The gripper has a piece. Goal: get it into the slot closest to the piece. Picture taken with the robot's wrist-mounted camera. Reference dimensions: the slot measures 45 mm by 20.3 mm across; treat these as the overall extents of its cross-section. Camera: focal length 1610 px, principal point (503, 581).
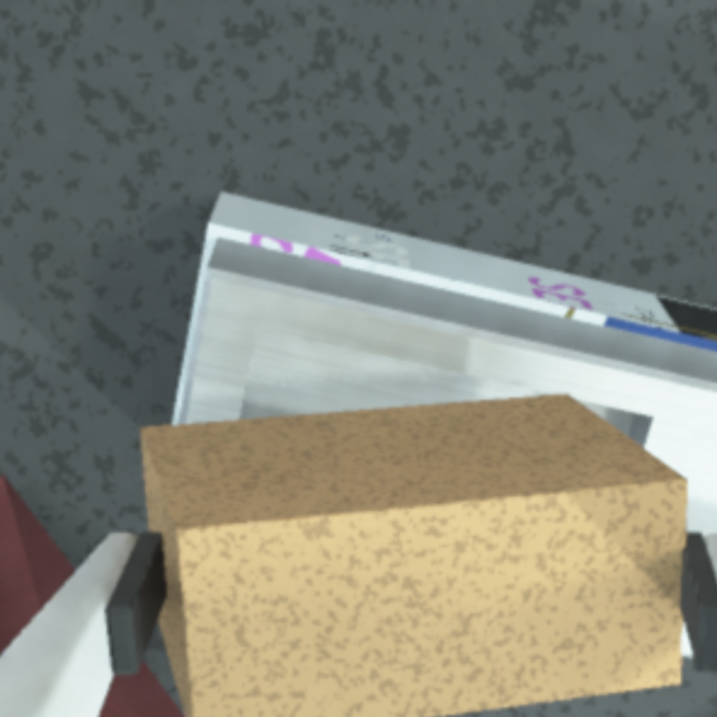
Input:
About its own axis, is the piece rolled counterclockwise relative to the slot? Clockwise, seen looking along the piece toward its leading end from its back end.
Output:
yes

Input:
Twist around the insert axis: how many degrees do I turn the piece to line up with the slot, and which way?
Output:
14°, clockwise

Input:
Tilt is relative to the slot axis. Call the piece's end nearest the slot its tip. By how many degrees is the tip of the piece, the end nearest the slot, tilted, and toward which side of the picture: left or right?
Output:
12° to the left

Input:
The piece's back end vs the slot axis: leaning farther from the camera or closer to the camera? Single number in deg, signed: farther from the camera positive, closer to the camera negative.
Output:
-3

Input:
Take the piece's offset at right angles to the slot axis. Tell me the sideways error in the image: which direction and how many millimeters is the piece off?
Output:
Left, 8 mm

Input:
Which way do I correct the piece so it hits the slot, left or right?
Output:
right

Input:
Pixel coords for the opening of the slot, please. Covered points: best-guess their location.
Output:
(438, 458)

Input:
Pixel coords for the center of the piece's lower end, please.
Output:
(364, 501)

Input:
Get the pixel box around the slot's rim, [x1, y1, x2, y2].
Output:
[222, 328, 654, 577]

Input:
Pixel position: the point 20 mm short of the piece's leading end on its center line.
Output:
(411, 564)

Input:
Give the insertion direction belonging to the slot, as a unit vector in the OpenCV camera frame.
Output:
[-0.09, -0.41, 0.91]

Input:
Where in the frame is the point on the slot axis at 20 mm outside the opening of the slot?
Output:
(448, 525)

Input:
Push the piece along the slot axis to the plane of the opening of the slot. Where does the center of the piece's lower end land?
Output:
(363, 456)
